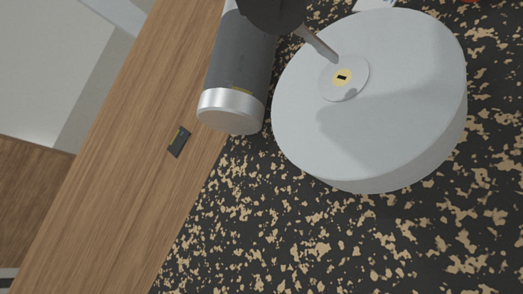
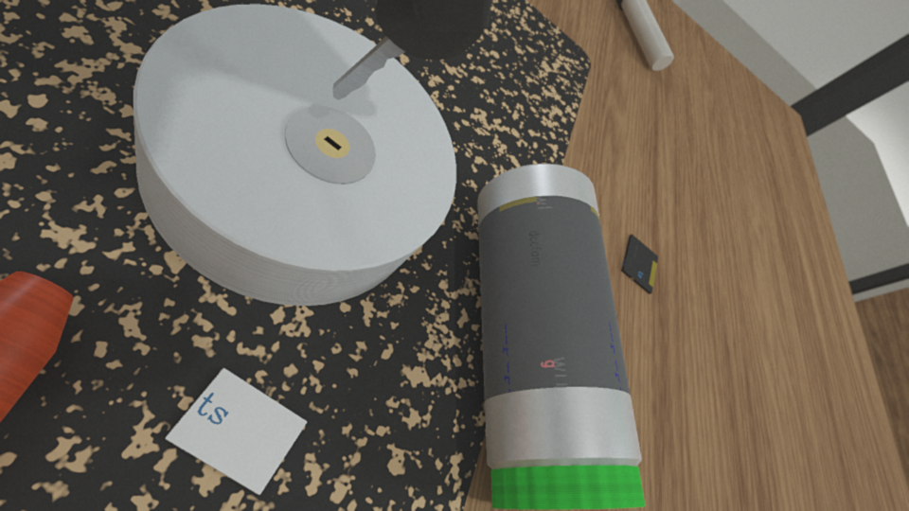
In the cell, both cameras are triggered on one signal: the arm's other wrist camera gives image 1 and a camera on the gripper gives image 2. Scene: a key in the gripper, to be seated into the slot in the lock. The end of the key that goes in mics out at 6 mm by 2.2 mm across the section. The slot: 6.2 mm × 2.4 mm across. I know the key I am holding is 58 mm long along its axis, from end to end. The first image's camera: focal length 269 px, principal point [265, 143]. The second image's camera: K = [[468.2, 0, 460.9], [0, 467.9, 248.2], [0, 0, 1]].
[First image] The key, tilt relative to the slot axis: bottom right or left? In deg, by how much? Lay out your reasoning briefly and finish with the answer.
Bottom at [337, 62]
30 mm back along its center line: [297, 28]
If it were straight, that would be at [311, 24]
The difference has a component of 14.1 px left
At about 2.34 px/mm, that's 14.1 / 2.34 = 6.0 mm
Its top leans asin(6.0 / 30) = 12° that way, so its bottom points right
Answer: right, 12 degrees
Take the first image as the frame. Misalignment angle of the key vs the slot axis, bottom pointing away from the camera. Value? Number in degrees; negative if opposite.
-12
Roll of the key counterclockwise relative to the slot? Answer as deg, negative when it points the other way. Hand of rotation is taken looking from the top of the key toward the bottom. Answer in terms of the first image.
28
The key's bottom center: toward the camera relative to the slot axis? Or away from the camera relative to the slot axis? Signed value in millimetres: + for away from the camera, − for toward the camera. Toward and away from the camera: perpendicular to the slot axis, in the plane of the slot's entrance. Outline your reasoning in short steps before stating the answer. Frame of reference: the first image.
The first image: bottom at [337, 62], slot at [341, 77]
The second image: bottom at [336, 95], slot at [332, 143]
Let g be the gap along the axis, d the offset away from the first image's camera, and s the offset to the right in the first image
s ≈ 2.6 mm
In the first image it looks 8.0 mm out along the axis: 0.64 g + 0.77 d - 0.01 s = 8.0
In the second image it looks 13.7 mm out along the axis: 0.65 g - 0.54 d - 0.54 s = 13.7
Solving: g = 18.9 mm, d = -5.3 mm
Answer: -5.3
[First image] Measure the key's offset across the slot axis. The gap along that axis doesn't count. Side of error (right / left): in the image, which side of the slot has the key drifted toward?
Right
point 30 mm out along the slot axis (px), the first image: [320, 46]
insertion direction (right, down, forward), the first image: [0.58, 0.34, 0.74]
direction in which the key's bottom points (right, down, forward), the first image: [0.76, 0.37, 0.53]
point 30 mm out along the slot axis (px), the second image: [362, 85]
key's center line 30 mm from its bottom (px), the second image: [396, 44]
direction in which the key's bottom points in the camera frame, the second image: [-0.72, 0.27, 0.64]
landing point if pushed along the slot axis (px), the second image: [319, 131]
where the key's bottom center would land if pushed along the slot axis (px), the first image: [349, 80]
